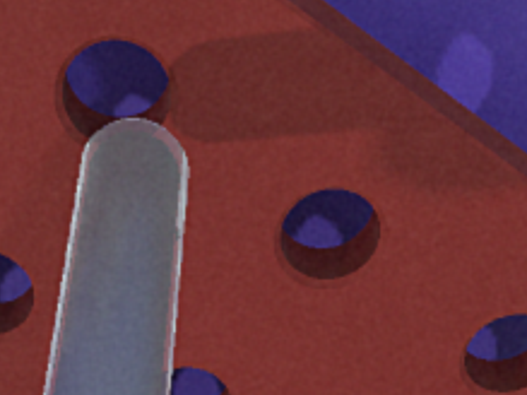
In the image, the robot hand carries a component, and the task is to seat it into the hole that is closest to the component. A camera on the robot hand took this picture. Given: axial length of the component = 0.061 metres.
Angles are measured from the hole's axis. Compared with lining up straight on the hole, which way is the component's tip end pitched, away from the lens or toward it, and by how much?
Toward the lens, 5°
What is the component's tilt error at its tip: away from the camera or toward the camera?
The tip is off by 5° toward the camera.
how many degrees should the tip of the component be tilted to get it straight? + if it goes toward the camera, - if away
-5°
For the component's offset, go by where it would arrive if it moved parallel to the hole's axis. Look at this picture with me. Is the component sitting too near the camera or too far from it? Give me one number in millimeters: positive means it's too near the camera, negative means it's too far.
-0.8 mm
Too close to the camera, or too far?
Too far.
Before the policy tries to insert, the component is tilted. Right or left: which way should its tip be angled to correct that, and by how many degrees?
Left, 3 degrees
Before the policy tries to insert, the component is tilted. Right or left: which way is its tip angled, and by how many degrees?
Right, 3 degrees
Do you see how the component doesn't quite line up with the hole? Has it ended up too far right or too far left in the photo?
It's ended up too far right.
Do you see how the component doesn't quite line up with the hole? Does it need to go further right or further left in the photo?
It needs to go further left.
